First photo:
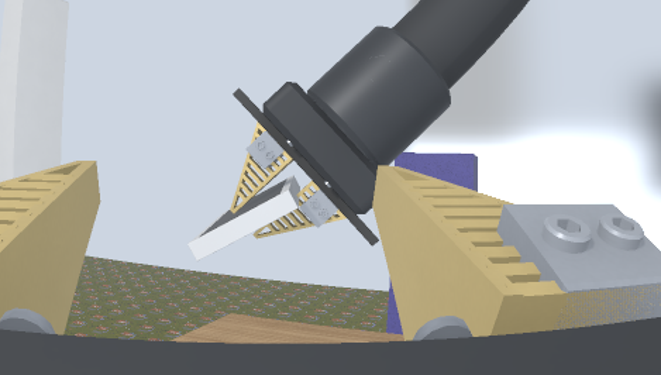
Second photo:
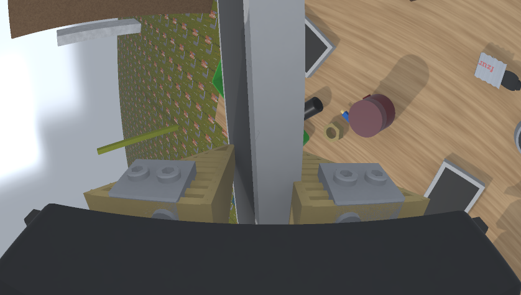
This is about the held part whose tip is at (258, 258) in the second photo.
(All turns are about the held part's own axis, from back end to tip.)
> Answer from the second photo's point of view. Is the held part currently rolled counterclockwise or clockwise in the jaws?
Counterclockwise
